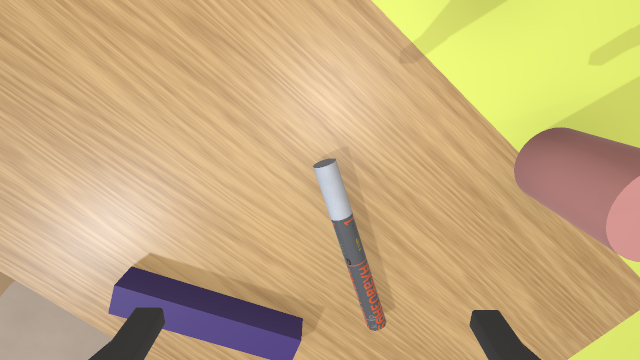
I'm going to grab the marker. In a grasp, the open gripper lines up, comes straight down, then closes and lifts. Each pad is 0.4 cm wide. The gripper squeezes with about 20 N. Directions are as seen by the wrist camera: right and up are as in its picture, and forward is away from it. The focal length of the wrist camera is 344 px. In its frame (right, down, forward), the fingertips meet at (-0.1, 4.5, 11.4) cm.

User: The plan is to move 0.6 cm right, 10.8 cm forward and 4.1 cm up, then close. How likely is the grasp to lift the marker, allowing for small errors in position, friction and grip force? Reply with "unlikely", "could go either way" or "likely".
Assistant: unlikely
